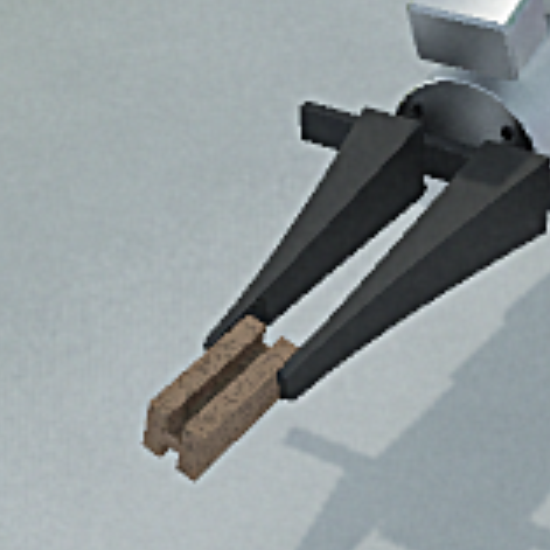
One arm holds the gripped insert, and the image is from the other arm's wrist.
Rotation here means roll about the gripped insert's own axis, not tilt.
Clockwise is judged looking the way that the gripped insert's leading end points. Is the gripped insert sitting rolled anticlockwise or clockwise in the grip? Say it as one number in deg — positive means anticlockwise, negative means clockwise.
17
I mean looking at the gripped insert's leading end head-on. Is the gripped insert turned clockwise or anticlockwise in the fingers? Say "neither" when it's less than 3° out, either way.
Clockwise
